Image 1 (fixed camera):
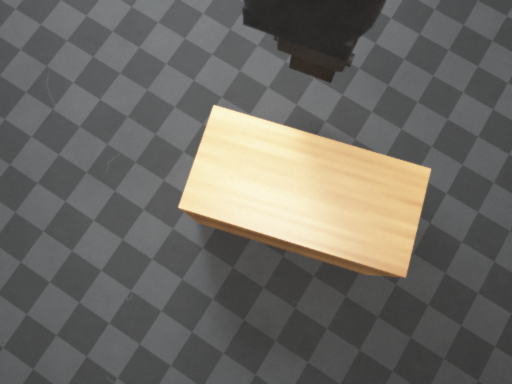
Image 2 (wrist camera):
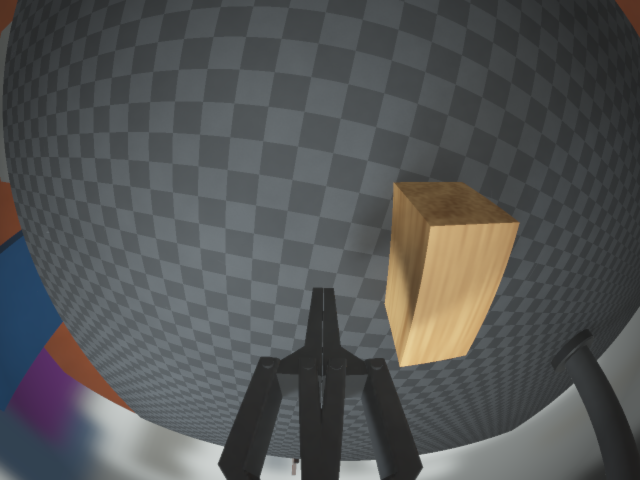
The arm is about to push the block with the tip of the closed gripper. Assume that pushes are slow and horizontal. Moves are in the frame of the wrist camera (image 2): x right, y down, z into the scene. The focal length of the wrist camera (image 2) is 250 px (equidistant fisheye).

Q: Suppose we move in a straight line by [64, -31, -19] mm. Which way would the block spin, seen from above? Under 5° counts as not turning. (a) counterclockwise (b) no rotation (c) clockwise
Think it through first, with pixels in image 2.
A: The push goes from [323, 302] to [452, 244].
In image 2, it goes mostly right.
The center of mass is at [437, 275].
The push's line passes above the center of mass.
Pushing right, above the center of mass, turns it clockwise.
Answer: c
